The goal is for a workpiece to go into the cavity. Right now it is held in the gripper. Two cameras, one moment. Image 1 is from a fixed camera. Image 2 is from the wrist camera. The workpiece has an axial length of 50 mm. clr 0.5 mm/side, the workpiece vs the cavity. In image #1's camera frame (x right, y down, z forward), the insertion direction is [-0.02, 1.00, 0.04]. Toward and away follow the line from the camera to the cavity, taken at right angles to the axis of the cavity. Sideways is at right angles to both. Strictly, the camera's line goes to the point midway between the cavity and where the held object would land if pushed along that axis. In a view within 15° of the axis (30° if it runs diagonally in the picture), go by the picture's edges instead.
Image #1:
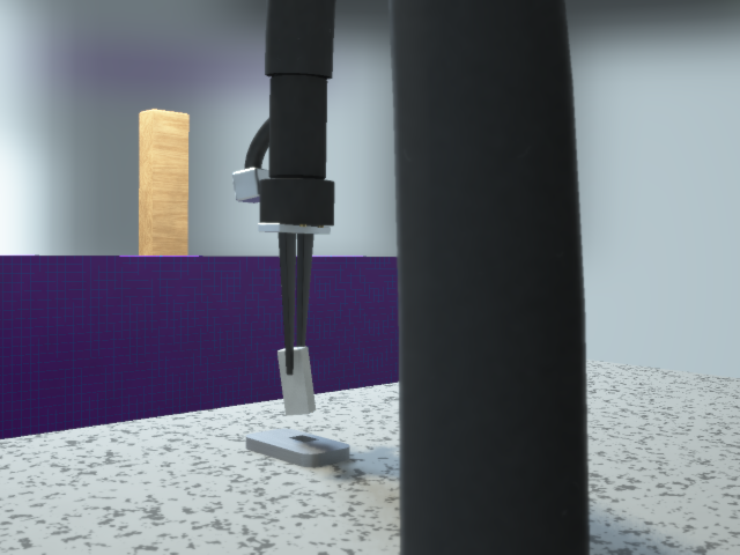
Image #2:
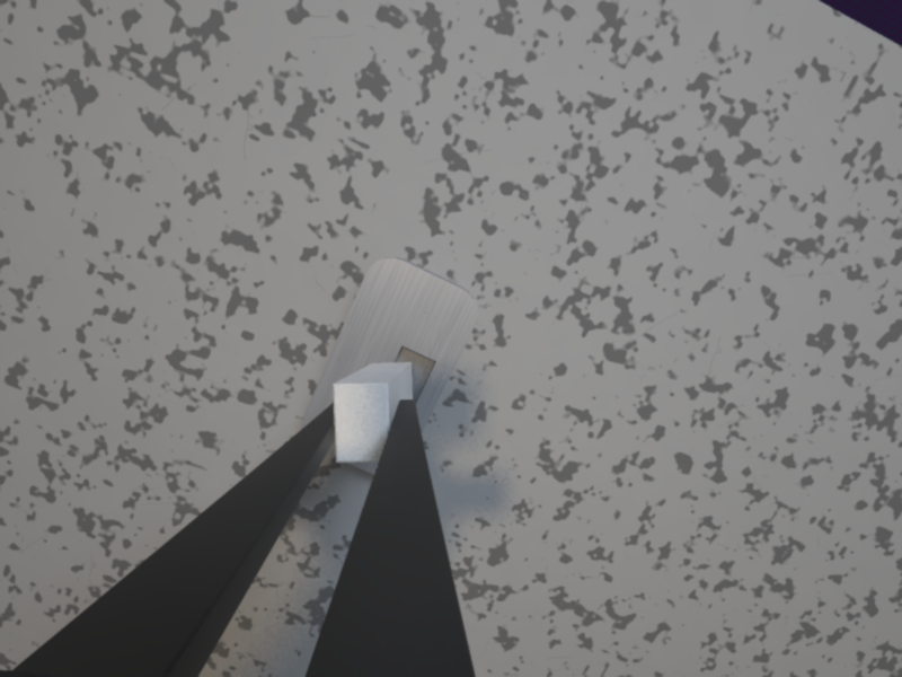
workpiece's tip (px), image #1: [301, 413]
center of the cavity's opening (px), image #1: [303, 438]
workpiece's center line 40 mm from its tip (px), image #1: [294, 361]
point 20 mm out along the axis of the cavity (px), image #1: [303, 412]
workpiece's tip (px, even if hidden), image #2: [392, 390]
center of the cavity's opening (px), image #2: [408, 376]
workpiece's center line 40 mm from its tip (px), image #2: [369, 414]
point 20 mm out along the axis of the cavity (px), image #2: [403, 392]
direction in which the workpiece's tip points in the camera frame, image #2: [0.03, -0.05, 1.00]
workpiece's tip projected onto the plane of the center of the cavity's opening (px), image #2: [399, 374]
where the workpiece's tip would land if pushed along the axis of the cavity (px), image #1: [300, 439]
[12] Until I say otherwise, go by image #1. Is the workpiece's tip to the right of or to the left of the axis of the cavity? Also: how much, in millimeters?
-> left, 2 mm
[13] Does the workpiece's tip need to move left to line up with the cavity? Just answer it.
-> no
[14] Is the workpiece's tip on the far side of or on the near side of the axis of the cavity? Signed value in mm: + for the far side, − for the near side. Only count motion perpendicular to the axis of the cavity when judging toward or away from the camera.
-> -3
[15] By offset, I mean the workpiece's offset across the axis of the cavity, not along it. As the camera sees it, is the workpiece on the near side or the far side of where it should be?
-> the near side
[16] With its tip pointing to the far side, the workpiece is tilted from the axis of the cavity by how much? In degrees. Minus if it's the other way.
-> -1.9
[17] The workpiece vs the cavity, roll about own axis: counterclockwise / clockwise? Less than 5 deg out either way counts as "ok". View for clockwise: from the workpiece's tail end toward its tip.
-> counterclockwise
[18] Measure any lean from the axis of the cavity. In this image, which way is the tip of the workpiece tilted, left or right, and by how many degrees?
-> Right, 8.3 degrees
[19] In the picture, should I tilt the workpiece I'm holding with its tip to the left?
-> Yes
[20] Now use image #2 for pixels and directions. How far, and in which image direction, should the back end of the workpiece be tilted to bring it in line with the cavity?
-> 4.6° to the right
